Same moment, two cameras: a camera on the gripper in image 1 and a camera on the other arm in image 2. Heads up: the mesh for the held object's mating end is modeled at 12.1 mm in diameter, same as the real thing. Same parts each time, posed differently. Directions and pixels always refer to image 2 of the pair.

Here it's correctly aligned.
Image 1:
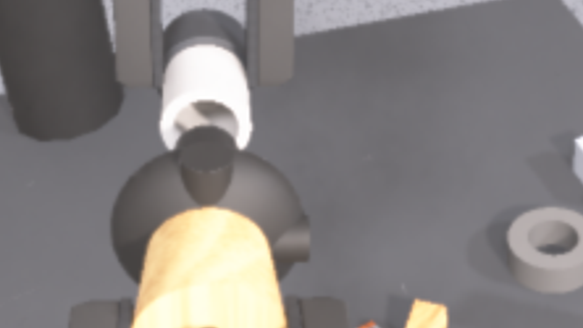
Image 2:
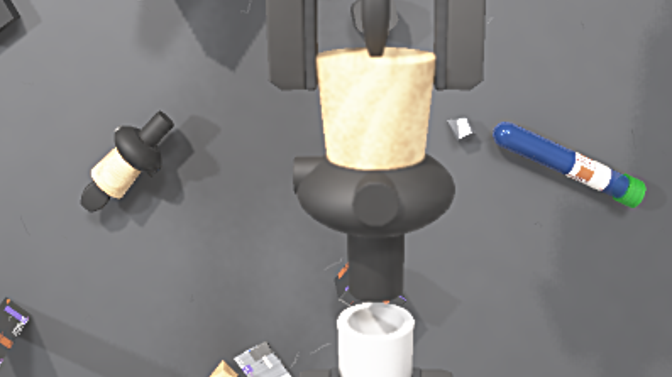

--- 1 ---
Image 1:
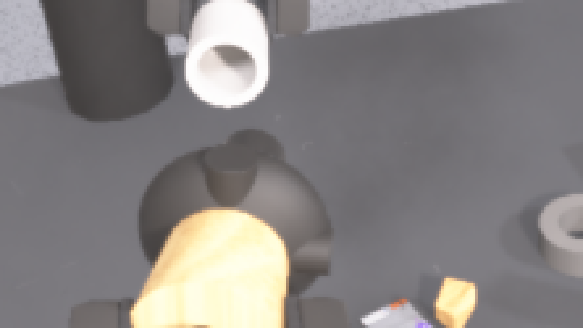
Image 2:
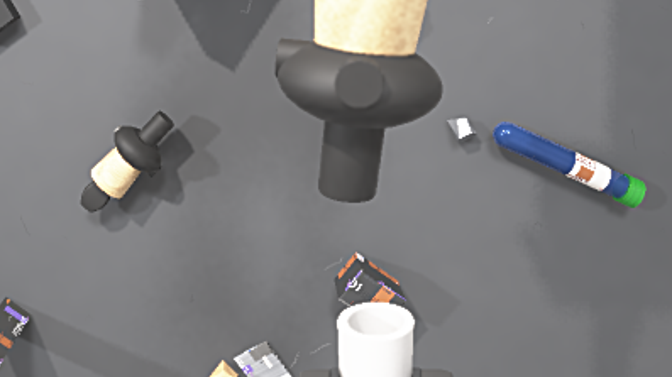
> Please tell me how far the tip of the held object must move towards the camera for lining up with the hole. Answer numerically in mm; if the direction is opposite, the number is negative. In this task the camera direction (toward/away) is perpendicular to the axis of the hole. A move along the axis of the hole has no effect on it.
1

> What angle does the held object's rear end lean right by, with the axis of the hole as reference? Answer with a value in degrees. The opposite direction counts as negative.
7
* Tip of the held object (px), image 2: [346, 192]
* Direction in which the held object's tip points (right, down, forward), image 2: [-0.13, 0.89, 0.43]

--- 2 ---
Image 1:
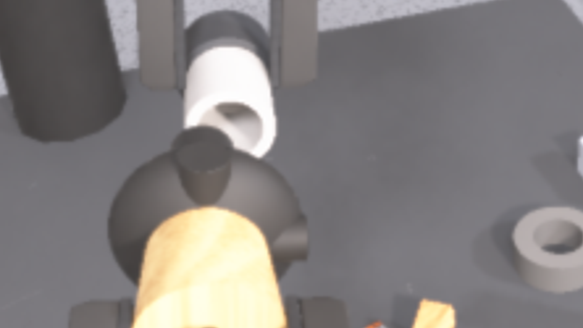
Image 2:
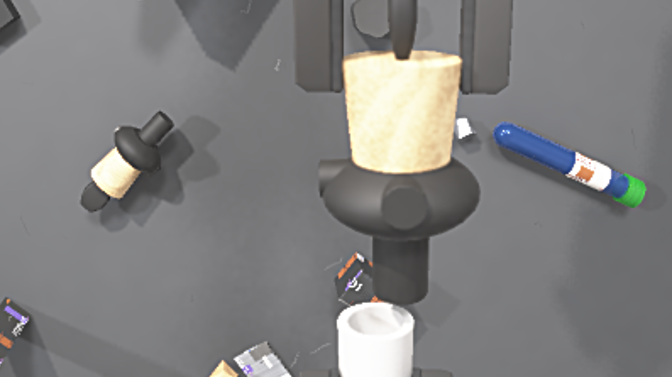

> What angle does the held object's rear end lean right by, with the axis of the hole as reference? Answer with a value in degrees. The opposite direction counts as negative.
0
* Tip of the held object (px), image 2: [400, 292]
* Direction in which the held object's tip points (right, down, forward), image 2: [0.01, 0.90, 0.43]

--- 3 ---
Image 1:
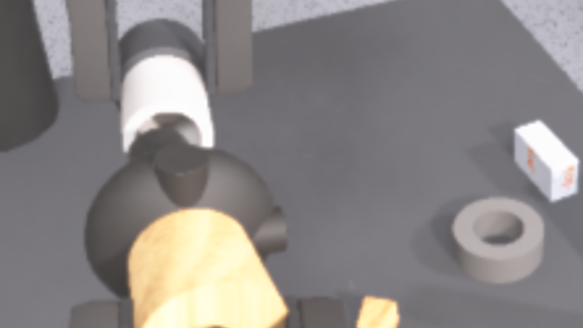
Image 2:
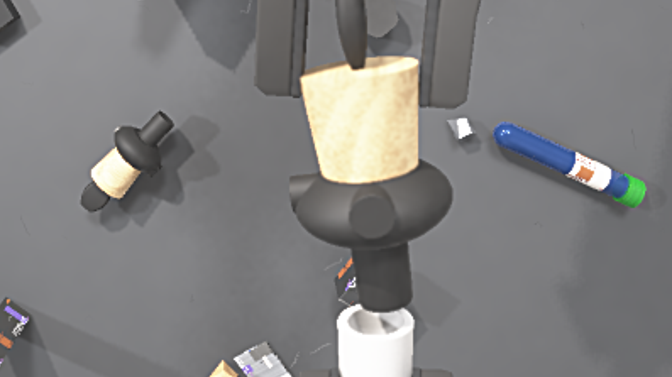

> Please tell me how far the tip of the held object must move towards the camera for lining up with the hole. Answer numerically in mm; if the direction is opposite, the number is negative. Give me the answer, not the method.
-1

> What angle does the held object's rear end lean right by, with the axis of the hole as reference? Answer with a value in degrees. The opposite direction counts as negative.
-6
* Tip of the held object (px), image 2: [385, 299]
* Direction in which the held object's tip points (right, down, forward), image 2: [0.11, 0.90, 0.43]

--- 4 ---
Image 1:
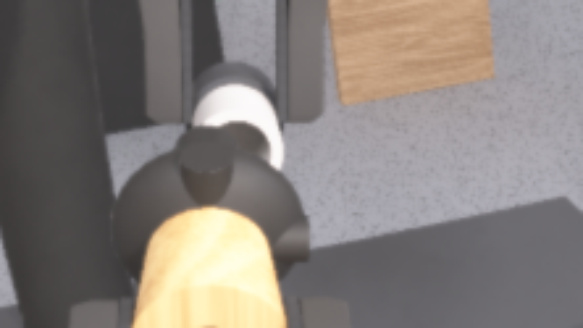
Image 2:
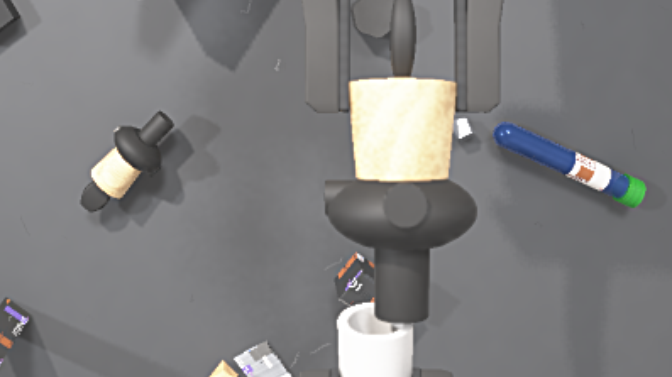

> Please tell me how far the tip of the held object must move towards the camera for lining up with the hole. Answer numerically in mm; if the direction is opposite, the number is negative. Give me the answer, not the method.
-1

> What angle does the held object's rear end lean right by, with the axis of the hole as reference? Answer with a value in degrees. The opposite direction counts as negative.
0
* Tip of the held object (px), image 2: [401, 316]
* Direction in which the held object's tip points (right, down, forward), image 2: [0.00, 0.98, 0.17]

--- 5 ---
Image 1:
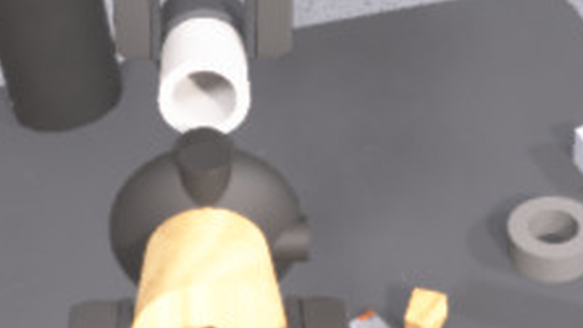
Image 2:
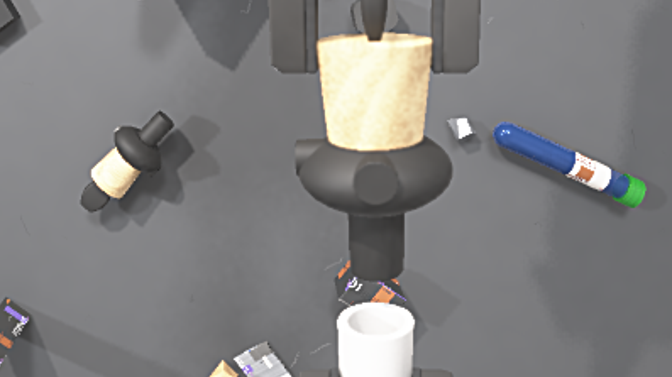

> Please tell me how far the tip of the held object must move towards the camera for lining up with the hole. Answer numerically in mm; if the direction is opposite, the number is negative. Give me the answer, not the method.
5

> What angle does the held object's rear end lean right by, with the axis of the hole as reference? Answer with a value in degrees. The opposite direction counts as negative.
-1
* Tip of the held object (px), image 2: [376, 269]
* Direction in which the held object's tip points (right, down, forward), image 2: [0.01, 0.90, 0.43]
